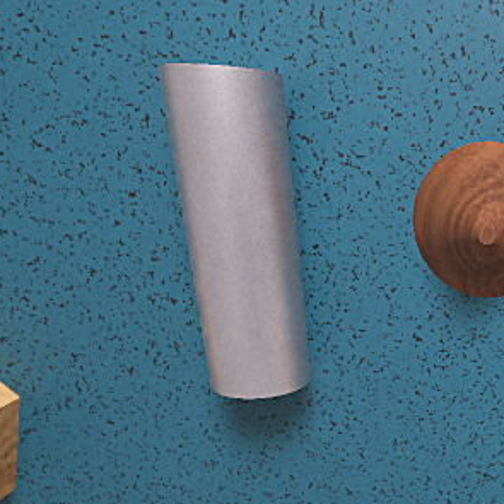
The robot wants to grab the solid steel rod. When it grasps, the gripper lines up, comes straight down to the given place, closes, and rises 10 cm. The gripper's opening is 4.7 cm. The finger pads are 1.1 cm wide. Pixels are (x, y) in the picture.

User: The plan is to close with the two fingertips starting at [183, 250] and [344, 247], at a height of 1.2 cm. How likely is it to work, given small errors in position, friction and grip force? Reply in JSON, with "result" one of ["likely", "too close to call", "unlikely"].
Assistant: {"result": "likely"}
